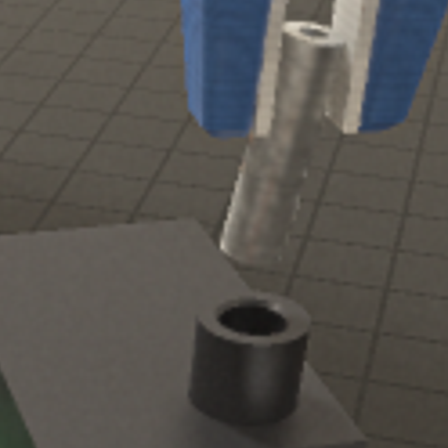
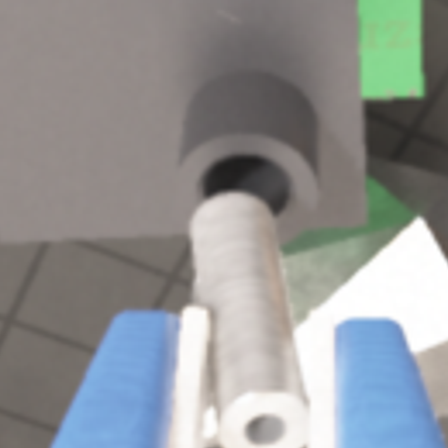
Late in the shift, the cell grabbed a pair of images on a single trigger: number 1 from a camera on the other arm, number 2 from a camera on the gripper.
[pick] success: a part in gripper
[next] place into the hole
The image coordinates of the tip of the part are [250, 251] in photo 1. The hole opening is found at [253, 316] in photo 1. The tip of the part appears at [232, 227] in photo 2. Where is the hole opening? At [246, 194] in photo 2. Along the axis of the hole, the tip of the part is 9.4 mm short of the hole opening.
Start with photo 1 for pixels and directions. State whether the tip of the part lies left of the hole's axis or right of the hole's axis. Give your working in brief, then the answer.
Leading end at [250, 251], hole at [253, 316]
Gap along the axis ≈ 9.4 mm
Pushed straight in, it lands at [242, 310]
Its miss has a component of 11.7 px left
Scale that way ≈ 6.86 px/mm
Offset = 11.7 / 6.86 = 1.7 mm
So: left
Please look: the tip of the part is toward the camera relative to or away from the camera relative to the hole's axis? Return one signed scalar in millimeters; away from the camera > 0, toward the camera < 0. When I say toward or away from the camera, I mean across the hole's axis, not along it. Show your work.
Photo 1: leading end at [250, 251], hole at [253, 316]
Photo 2: leading end at [232, 227], hole at [246, 194]
Let g be the gap along the axis, d the offset away from photo 1's camera, and s the offset to the right in photo 1
s ≈ -1.7 mm
In photo 1 it looks 9.1 mm out along the axis: 0.89 g + 0.46 d = 9.1
In photo 2 it looks 3.6 mm out along the axis: 0.58 g - 0.79 d + 0.21 s = 3.6
Solving: g = 9.3 mm, d = 1.8 mm
So: 1.8
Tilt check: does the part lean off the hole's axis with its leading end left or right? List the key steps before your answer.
Leading end at [250, 251]
30 mm back along its center line: [310, 42]
If it were straight, that would be at [278, 41]
The difference has a component of 32.1 px right
At about 7.7 px/mm, that's 32.1 / 7.7 = 4.2 mm
Its back end leans asin(4.2 / 30) = 8° that way, so its leading end points left
So: left
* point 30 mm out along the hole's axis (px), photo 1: [281, 116]
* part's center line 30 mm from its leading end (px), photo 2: [263, 420]
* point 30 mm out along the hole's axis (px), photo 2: [233, 370]
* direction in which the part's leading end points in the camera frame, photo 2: [-0.14, -0.66, 0.74]
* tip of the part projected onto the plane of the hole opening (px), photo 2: [236, 178]
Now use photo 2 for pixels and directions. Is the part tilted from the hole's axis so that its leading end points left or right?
left
